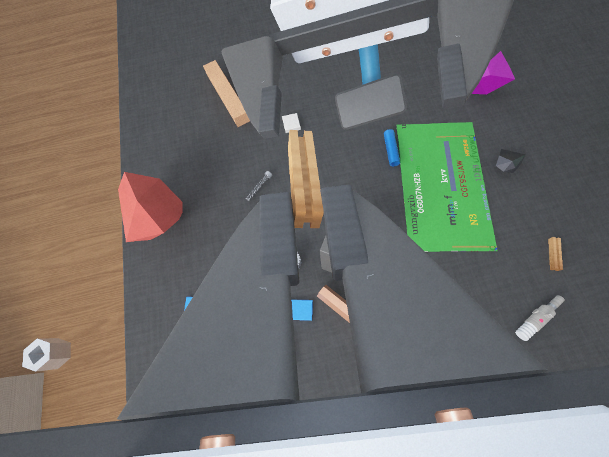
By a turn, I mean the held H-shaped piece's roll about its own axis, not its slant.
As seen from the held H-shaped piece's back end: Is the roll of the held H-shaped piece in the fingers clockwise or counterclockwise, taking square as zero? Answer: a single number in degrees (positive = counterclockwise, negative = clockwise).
-11.4
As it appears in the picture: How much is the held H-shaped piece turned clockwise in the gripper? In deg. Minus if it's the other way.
+11.4
